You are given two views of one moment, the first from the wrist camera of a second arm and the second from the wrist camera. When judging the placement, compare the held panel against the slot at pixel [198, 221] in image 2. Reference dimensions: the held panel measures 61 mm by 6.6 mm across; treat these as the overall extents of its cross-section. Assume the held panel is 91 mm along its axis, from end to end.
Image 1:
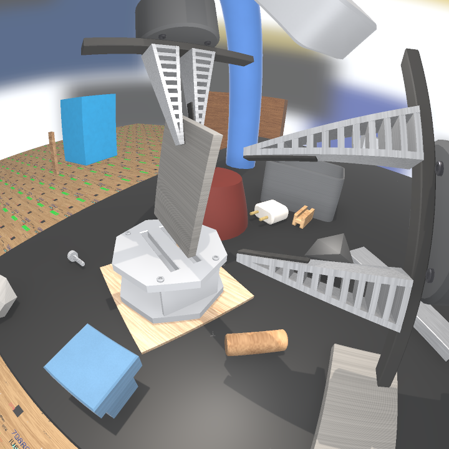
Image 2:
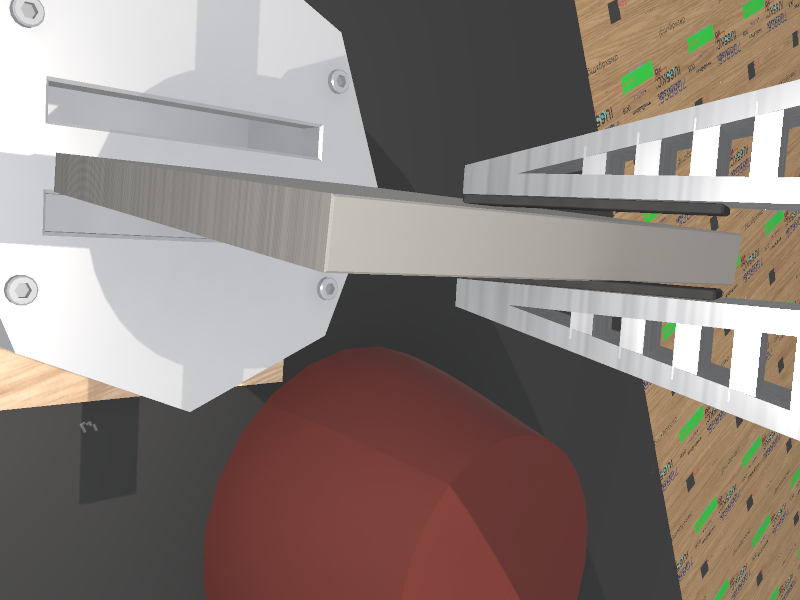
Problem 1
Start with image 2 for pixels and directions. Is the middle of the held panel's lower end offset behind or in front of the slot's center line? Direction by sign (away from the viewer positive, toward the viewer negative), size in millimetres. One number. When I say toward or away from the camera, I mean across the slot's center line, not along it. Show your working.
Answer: Image 2: leading end at [222, 188], slot at [198, 221]
Image 1: leading end at [172, 233], slot at [178, 241]
Let g be the gap along the axis, d the offset away from image 2's camera, and s the offset downward in image 2
s ≈ -6.8 mm
In image 2 it looks 4.2 mm out along the axis: 0.51 g + 0.86 d + 0.03 s = 4.2
In image 1 it looks 7.2 mm out along the axis: 0.82 g + 0.49 d + 0.28 s = 7.2
Solving: g = 12.5 mm, d = -2.3 mm
Answer: -2.3
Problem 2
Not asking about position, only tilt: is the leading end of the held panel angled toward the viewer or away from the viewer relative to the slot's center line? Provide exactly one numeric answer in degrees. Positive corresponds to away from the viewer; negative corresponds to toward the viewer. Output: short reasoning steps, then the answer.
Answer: Leading end at [222, 188]
50 mm back along its center line: [365, 212]
If it were straight, that would be at [404, 190]
The difference has a component of 35.5 px toward the viewer
At about 4.98 px/mm, that's 35.5 / 4.98 = 7.1 mm
Its tail end leans asin(7.1 / 50) = 8° that way, so its leading end points away from the viewer
Answer: 8
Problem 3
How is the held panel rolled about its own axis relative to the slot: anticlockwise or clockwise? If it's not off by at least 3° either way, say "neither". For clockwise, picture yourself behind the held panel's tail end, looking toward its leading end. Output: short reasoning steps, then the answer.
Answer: Across its leading end, its midline runs from [221, 205] to [223, 170]
Matched to the slot, that would run from [221, 205] to [223, 170]
So it's rolled about 0°
Answer: neither
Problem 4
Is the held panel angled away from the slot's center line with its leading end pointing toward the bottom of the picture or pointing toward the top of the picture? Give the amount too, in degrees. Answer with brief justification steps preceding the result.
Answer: Leading end at [222, 188]
50 mm back along its center line: [365, 212]
If it were straight, that would be at [404, 190]
The difference has a component of 24.8 px toward the bottom of the picture
At about 6.87 px/mm, that's 24.8 / 6.87 = 3.6 mm
Its tail end leans asin(3.6 / 50) = 4° that way, so its leading end points toward the top of the picture
Answer: 4° up
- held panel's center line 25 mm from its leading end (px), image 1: [176, 206]
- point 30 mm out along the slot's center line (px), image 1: [178, 210]
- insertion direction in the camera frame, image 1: [-0.08, 0.86, 0.50]
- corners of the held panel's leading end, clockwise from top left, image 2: [55, 152], [357, 185], [353, 216], [53, 191]
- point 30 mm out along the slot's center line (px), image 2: [286, 227]
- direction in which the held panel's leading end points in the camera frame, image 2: [-0.59, -0.18, 0.79]
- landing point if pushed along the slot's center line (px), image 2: [189, 187]
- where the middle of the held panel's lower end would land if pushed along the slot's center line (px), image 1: [173, 245]
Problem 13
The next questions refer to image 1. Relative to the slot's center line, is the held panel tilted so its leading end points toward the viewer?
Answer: no
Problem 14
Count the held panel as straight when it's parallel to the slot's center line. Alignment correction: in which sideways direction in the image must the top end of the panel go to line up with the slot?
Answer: Left
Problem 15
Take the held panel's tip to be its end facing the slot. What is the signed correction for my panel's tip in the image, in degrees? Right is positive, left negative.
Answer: 8°
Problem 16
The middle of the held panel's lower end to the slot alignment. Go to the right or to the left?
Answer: right
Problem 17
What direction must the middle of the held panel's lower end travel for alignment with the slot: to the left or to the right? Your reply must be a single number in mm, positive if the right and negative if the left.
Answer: 4.8
